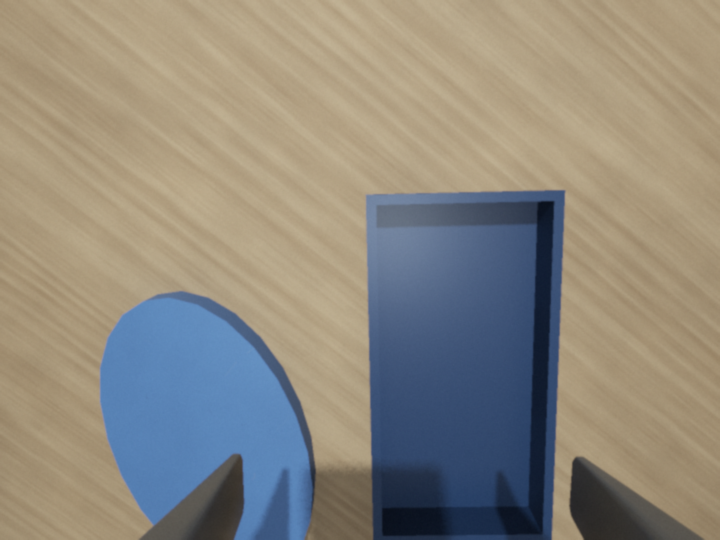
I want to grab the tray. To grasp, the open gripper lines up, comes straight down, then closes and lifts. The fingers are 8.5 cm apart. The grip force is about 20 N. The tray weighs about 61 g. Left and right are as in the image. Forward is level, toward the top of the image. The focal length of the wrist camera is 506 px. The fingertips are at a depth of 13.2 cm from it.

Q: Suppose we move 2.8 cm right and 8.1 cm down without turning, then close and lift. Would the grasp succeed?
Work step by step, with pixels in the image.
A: Open fingertips: [356, 372] and [560, 373]
Their height above the table: 1.6 cm
Way in: clear.
The fingers overlap it by 0.6 cm from their tips.
Width at the pads: 7.5 cm
Once gripped, the pads press on it head-on.
Weight: about 61 g
Center of mass: [456, 364], 0.4 cm horizontally from the middle of where it's gripped
The pads can hold that.
Answer: Yes.

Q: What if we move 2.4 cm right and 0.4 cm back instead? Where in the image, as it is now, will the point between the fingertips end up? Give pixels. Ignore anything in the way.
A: [498, 499]

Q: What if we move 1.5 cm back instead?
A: [405, 534]

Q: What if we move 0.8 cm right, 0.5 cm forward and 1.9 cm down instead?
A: [429, 431]

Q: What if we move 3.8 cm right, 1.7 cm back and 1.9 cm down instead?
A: [527, 501]

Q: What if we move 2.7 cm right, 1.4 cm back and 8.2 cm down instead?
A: [454, 402]

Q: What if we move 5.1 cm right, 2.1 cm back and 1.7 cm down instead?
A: [574, 518]
